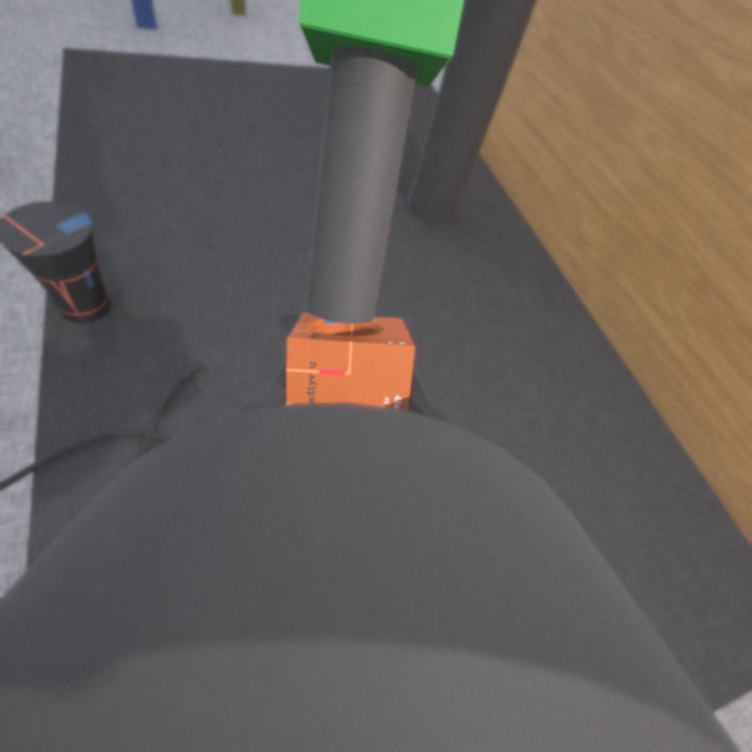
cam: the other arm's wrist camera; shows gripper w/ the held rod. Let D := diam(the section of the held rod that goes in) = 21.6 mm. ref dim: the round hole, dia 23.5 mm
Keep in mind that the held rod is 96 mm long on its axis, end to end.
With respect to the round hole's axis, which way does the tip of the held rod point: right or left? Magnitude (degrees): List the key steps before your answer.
Tip at [339, 312]
50 mm back along its center line: [365, 129]
If it were straight, that would be at [348, 129]
The difference has a component of 16.5 px right
At about 3.74 px/mm, that's 16.5 / 3.74 = 4.4 mm
Its tail end leans asin(4.4 / 50) = 5° that way, so its tip points left
So: Left, 5 deg
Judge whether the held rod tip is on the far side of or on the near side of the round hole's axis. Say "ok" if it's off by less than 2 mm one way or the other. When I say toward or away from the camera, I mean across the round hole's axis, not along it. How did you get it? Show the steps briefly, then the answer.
Tip at [339, 312], round hole at [345, 326]
Gap along the axis ≈ 7.7 mm
Pushed straight in, it lands at [338, 336]
Its miss has a component of 10.3 px to the near side
Scale that way ≈ 0.7 px/mm
Offset = 10.3 / 0.7 = 14.7 mm
So: Near side
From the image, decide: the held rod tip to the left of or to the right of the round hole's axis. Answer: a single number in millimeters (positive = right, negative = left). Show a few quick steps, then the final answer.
Tip at [339, 312], round hole at [345, 326]
Gap along the axis ≈ 7.7 mm
Pushed straight in, it lands at [338, 336]
Its miss has a component of 6.9 px left
Scale that way ≈ 3.02 px/mm
Offset = 6.9 / 3.02 = 2.3 mm
So: -2.3
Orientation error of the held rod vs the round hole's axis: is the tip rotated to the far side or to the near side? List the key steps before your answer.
Tip at [339, 312]
50 mm back along its center line: [365, 129]
If it were straight, that would be at [348, 129]
The difference has a component of 3.3 px to the near side
At about 0.75 px/mm, that's 3.3 / 0.75 = 4.4 mm
Its tail end leans asin(4.4 / 50) = 5° that way, so its tip points to the far side
So: Far side
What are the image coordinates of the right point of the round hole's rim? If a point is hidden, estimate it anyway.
[379, 328]
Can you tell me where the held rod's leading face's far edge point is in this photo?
[340, 303]
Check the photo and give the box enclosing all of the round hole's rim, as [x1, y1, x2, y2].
[311, 319, 379, 334]
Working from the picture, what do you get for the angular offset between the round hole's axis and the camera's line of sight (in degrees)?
77 deg
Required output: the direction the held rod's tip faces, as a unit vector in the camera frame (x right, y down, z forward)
[-0.17, 0.90, 0.41]
